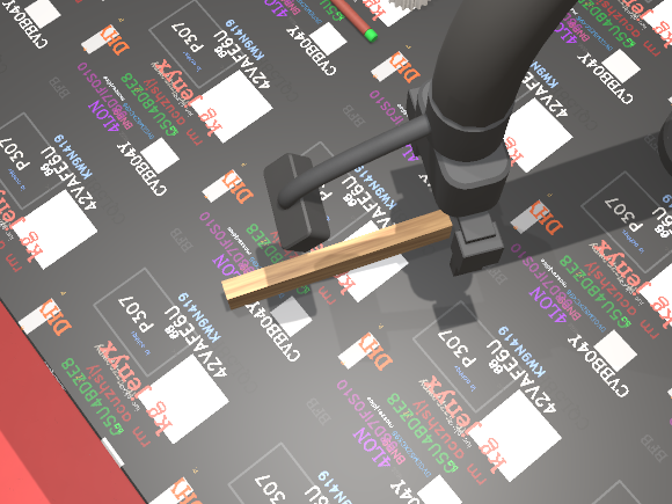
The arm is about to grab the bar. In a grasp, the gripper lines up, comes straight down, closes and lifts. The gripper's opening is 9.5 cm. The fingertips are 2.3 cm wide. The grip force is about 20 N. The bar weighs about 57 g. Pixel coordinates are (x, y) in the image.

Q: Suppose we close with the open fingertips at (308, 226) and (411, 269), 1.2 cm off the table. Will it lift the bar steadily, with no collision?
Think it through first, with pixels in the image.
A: Way in: clear.
The fingers overlap it by 1.6 cm from their tips.
Width at the pads: 4.5 cm
Once gripped, the pads press on it head-on.
Weight: about 57 g
Center of mass: (338, 259), 2.5 cm horizontally from the middle of where it's gripped
The pads can hold that.
Answer: Yes.
